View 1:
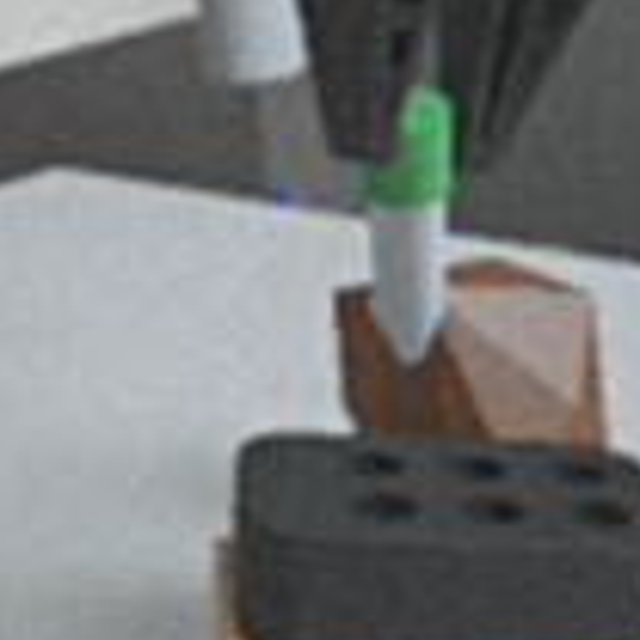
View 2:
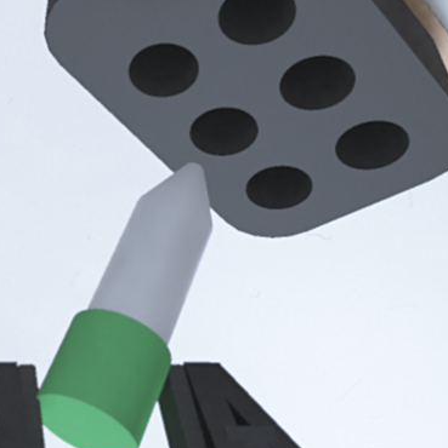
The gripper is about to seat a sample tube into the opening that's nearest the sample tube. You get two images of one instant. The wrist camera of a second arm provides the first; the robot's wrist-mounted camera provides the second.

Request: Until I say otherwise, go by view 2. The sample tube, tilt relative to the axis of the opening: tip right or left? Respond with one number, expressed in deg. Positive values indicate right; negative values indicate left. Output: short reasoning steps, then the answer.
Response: Tip at (194, 169)
30 mm back along its center line: (115, 353)
If it were straight, that would be at (207, 362)
The difference has a component of 92.5 px left
At about 9.42 px/mm, that's 92.5 / 9.42 = 9.8 mm
Its tail end leans asin(9.8 / 30) = 19° that way, so its tip points right
So: 19

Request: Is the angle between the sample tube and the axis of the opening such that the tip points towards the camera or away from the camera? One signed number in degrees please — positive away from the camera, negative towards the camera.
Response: -2

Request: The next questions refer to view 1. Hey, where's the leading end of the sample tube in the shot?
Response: (409, 357)

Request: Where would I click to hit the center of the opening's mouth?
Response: (383, 505)

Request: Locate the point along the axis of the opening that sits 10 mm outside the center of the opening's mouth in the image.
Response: (389, 441)

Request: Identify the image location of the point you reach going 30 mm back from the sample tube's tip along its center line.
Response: (404, 176)

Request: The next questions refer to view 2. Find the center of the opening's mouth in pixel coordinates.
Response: (163, 70)

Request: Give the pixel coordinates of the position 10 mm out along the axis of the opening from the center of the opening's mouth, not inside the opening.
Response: (164, 113)

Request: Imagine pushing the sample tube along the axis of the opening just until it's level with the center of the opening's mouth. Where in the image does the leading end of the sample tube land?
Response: (187, 70)

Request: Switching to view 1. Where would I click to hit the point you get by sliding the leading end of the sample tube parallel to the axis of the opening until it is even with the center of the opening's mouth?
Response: (395, 498)
